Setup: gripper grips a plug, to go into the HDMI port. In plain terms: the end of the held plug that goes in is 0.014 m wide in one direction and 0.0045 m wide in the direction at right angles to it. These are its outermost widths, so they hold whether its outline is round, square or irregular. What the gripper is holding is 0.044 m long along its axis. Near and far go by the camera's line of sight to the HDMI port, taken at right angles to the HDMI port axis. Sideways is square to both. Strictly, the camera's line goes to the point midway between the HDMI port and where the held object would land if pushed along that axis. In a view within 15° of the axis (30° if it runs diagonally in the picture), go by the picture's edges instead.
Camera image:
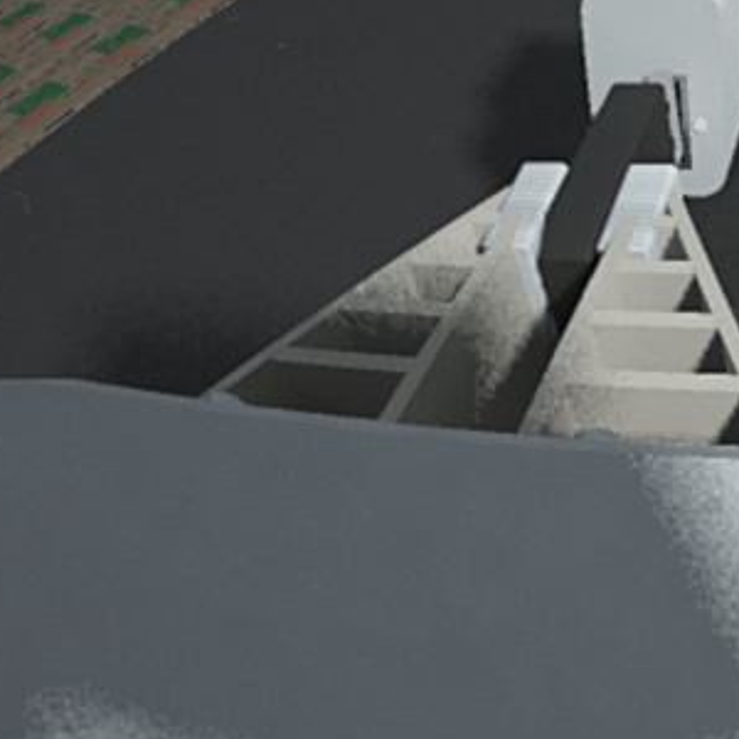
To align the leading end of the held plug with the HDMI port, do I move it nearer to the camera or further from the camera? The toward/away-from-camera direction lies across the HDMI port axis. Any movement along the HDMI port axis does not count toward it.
further
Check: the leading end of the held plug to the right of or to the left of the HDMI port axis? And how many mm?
left, 1.2 mm
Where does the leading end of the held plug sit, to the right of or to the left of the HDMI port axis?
left
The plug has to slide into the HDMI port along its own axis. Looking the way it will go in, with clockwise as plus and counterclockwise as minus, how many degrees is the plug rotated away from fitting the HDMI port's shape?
-4.0°
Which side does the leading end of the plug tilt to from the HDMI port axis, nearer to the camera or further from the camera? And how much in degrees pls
0.0 deg
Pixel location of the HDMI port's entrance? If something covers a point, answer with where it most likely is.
(666, 122)
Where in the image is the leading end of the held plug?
(663, 110)
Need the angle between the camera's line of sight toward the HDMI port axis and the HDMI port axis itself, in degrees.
35.3 deg
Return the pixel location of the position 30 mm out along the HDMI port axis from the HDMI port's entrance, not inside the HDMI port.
(615, 249)
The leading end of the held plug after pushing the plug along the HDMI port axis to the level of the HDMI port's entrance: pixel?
(665, 105)
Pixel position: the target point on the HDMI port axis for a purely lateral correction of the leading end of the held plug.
(664, 127)
